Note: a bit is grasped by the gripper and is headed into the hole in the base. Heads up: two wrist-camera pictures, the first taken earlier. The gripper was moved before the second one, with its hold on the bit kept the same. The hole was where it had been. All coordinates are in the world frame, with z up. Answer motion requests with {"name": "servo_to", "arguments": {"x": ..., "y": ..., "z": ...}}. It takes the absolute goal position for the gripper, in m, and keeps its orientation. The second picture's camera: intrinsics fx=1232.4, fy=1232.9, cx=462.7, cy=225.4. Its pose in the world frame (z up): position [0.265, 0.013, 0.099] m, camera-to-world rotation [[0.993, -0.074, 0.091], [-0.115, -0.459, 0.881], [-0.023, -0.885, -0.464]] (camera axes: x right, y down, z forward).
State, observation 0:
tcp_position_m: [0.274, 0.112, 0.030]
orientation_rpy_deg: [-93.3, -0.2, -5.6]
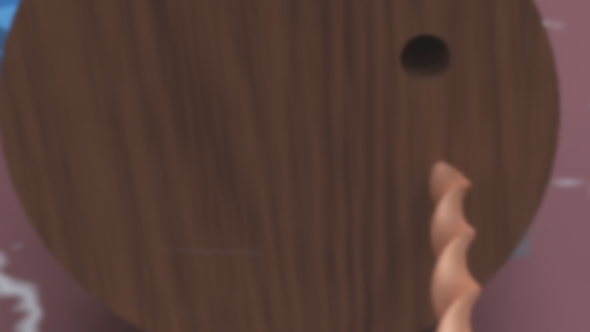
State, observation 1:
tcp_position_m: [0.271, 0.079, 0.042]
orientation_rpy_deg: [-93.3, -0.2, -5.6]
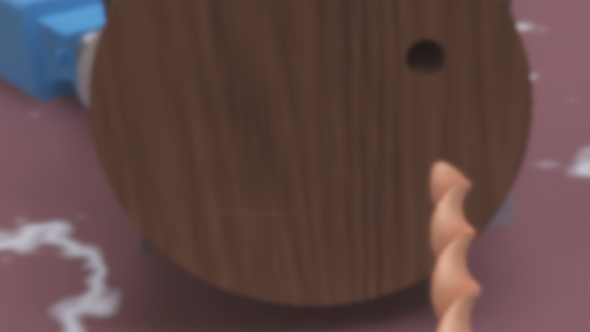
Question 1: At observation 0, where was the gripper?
[0.274, 0.112, 0.030]
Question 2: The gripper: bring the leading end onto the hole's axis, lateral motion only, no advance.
{"name": "servo_to", "arguments": {"x": 0.271, "y": 0.079, "z": 0.044}}
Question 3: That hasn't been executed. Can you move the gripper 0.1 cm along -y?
{"name": "servo_to", "arguments": {"x": 0.271, "y": 0.078, "z": 0.042}}
